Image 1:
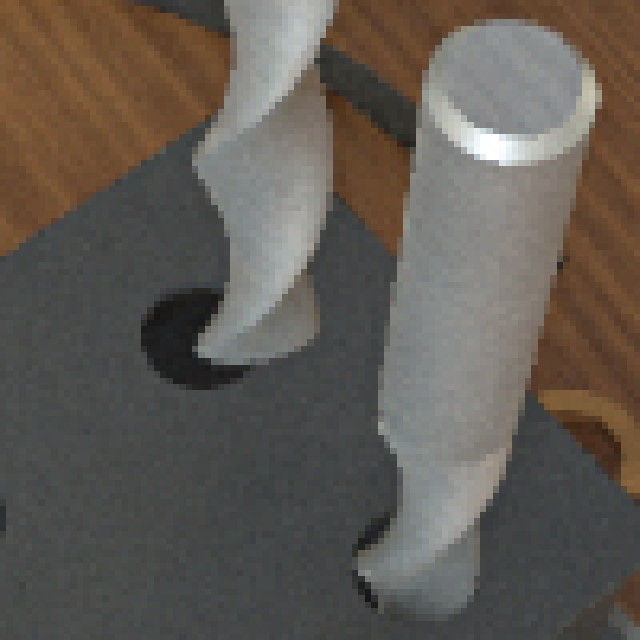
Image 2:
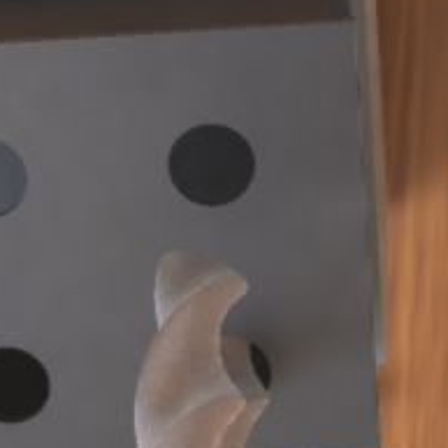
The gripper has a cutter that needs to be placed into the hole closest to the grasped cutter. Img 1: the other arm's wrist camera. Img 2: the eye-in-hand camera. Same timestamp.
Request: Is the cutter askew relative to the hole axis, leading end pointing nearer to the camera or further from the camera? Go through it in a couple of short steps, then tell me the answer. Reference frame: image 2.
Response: Leading end at (202, 275)
30 mm back along its center line: (192, 378)
If it were straight, that would be at (187, 391)
The difference has a component of 13.6 px nearer to the camera
At about 7.67 px/mm, that's 13.6 / 7.67 = 1.8 mm
Its back end leans asin(1.8 / 30) = 3° that way, so its leading end points further from the camera
Answer: further

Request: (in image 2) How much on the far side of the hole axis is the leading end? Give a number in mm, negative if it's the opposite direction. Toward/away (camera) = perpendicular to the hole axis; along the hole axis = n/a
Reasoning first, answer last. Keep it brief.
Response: Image 2: leading end at (202, 275), hole at (211, 165)
Image 1: leading end at (258, 336), hole at (202, 335)
Let g be the gap along the axis, d the offset away from image 2's camera, and s the offset to the right in image 2
s ≈ 0.8 mm
In image 2 it looks 15.1 mm out along the axis: 0.38 g + 0.92 d = 15.1
In image 1 it looks 0.0 mm out along the axis: 0.48 g - 0.77 d + 0.42 s = 0.0
Solving: g = 15.4 mm, d = 10.0 mm
Answer: 10.0

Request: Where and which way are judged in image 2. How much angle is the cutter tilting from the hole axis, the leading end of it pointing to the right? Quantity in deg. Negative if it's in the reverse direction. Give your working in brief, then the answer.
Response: Leading end at (202, 275)
30 mm back along its center line: (192, 378)
If it were straight, that would be at (187, 391)
The difference has a component of 3.8 px to the right
At about 8.45 px/mm, that's 3.8 / 8.45 = 0.4 mm
Its back end leans asin(0.4 / 30) = 1° that way, so its leading end points to the left
Answer: -1
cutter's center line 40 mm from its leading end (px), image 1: (265, 90)
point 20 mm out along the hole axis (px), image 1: (204, 237)
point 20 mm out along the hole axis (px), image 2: (203, 222)
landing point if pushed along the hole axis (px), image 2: (208, 228)
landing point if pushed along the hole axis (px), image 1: (254, 407)
